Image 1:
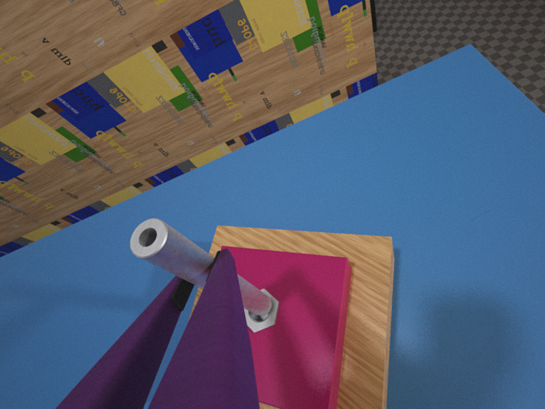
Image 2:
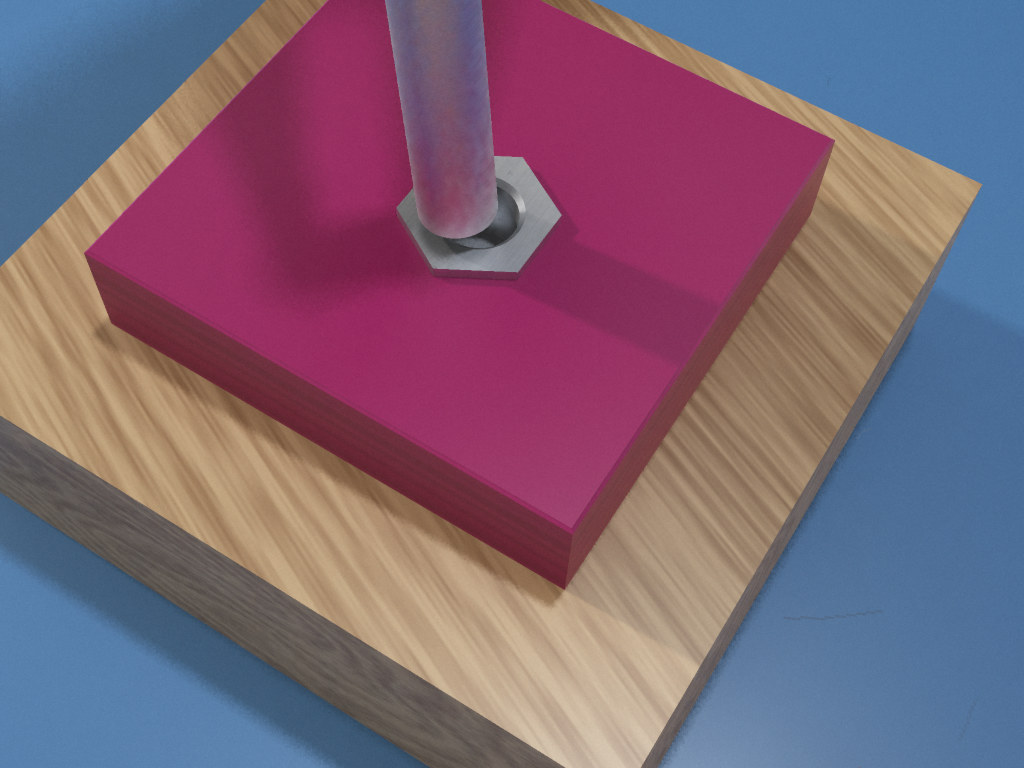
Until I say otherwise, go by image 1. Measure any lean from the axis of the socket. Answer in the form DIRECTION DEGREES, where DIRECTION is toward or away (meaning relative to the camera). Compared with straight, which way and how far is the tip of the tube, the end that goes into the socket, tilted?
away 5
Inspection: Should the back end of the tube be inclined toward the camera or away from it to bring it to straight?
The back end should be inclined 5° away from the camera.
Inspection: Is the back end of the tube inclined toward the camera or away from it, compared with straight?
The back end is inclined 5° toward the camera.
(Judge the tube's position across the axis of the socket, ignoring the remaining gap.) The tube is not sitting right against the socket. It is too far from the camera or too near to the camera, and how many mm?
Too near to the camera, by 1 mm.
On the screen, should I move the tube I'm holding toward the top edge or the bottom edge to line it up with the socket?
bottom
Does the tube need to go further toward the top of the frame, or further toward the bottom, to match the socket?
Further toward the bottom
